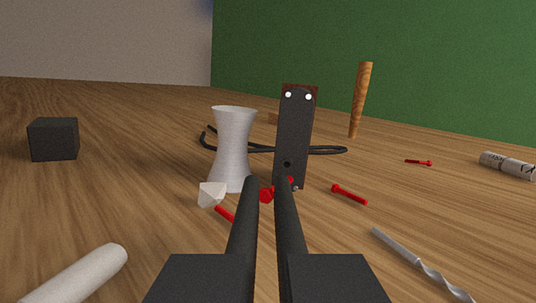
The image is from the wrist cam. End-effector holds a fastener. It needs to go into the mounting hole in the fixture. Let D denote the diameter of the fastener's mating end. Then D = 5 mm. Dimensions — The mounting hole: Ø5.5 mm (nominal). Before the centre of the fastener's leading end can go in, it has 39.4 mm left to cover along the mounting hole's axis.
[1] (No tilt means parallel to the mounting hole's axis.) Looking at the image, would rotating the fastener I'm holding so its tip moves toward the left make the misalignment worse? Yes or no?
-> No
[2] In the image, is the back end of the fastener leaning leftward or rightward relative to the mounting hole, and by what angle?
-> Leftward, 20.3°
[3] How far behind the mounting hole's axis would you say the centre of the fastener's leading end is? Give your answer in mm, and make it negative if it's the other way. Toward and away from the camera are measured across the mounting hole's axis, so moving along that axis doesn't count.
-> -3.7
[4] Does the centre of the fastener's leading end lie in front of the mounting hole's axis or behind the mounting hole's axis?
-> in front
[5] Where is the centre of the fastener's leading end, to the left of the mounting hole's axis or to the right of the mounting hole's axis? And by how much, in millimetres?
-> right, 3.9 mm
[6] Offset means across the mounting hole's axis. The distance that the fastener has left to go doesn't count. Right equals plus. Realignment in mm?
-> -3.9 mm
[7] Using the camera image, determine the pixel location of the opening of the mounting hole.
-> (286, 164)
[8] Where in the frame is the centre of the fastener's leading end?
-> (289, 179)
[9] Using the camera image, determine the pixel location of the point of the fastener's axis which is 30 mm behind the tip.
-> (267, 194)
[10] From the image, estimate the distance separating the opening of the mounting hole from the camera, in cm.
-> 20.7 cm
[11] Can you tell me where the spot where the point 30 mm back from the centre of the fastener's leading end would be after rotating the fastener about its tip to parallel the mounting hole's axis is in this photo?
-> (286, 200)
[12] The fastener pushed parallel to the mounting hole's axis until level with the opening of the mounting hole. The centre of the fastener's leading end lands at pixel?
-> (292, 161)
